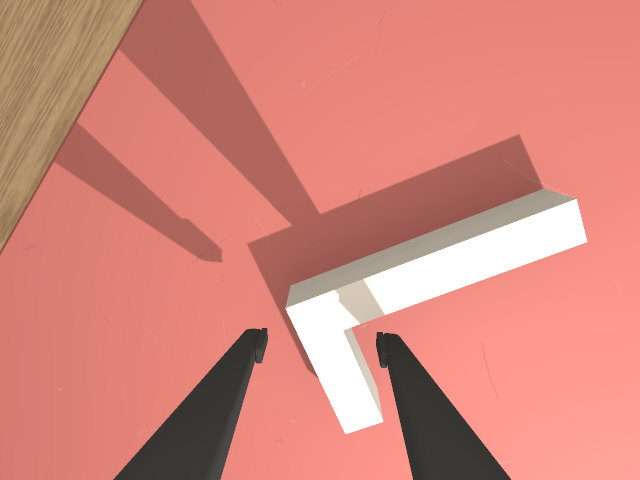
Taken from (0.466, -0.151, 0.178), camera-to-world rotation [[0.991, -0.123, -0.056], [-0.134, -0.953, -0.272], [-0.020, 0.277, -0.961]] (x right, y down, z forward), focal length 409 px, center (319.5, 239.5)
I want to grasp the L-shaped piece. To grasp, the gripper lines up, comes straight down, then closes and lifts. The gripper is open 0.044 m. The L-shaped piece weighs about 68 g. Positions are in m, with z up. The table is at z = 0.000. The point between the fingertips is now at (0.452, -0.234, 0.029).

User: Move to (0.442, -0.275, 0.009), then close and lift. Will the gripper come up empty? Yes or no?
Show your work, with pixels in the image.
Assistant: Open fingertips: (267, 391) and (359, 395)
Their height above the table: 0.009 m
Way in: a finger hits the L-shaped piece at (366, 411).
Answer: Yes
